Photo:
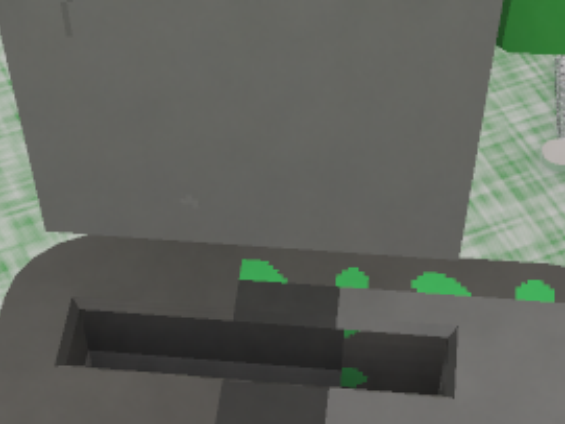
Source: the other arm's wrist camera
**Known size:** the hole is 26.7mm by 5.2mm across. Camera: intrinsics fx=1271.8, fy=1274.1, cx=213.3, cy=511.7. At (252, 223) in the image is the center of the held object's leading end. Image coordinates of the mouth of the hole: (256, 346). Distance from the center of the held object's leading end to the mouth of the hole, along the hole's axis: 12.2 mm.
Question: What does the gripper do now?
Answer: It's lined up and straight, so guide it straight in.
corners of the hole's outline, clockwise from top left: (78, 303), (449, 331), (445, 391), (64, 360)
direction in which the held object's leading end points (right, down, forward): [0.05, 0.52, 0.86]
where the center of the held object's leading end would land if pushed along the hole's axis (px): (256, 346)
